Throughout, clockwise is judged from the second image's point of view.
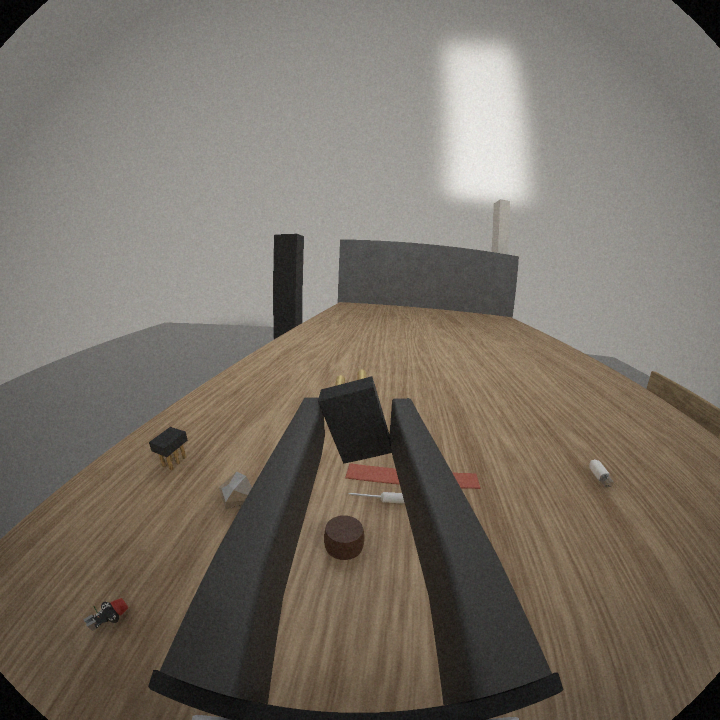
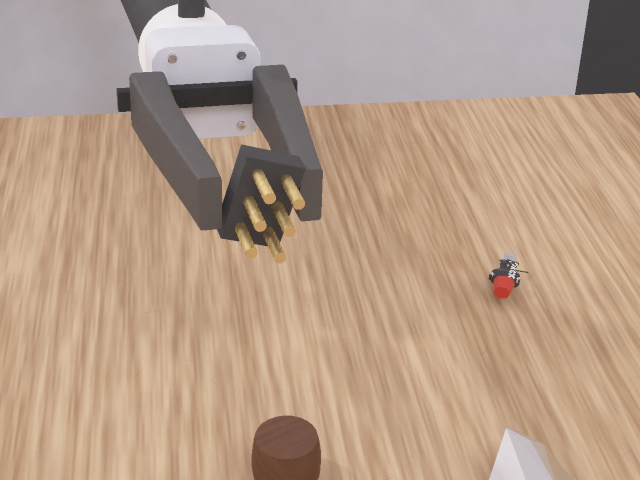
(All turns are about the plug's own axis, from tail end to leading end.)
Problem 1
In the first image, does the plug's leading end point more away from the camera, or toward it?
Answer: away
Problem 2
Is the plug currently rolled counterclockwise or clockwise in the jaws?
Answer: clockwise
